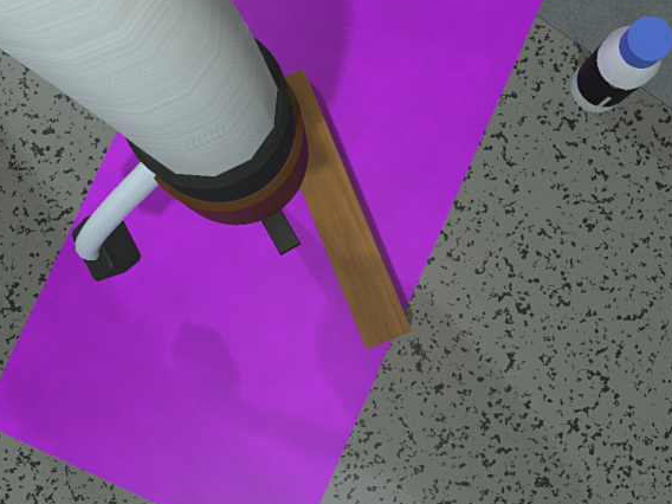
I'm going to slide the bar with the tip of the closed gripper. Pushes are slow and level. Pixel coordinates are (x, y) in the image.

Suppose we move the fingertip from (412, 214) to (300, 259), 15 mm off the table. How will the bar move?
It slides, and turns clockwise by about 30° (seen from above).
